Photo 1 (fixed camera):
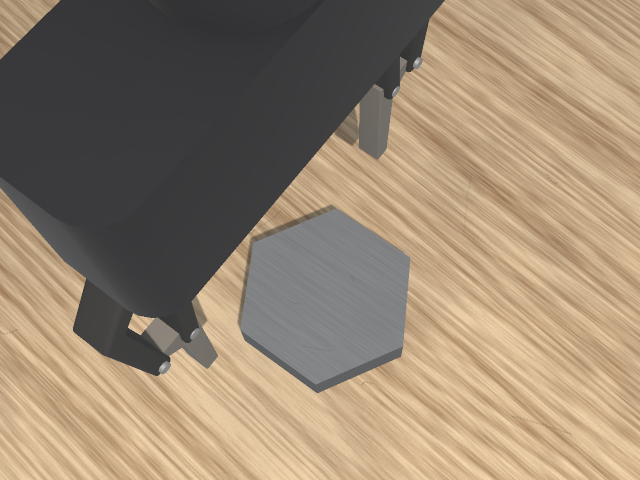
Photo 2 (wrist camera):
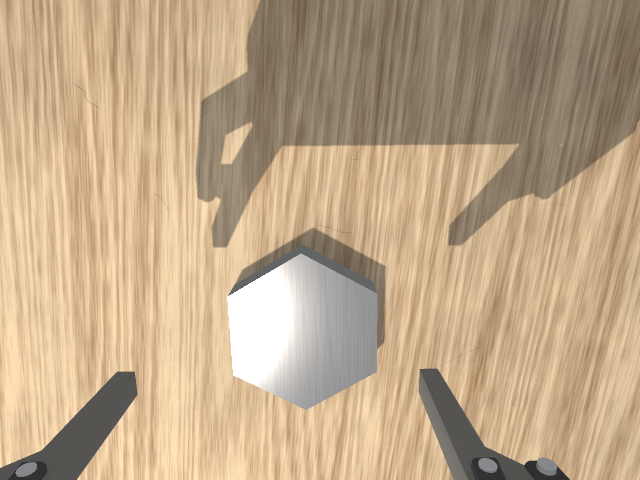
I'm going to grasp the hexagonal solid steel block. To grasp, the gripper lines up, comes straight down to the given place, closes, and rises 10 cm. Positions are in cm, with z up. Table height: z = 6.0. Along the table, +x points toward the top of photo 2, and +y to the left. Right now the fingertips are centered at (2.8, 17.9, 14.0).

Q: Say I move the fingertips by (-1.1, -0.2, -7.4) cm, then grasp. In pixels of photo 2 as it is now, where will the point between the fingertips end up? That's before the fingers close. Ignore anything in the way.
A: (294, 325)

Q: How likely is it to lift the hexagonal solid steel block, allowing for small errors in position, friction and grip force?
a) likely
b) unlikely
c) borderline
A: c

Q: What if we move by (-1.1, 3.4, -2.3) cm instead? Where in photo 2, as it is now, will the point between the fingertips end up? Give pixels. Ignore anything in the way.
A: (204, 375)
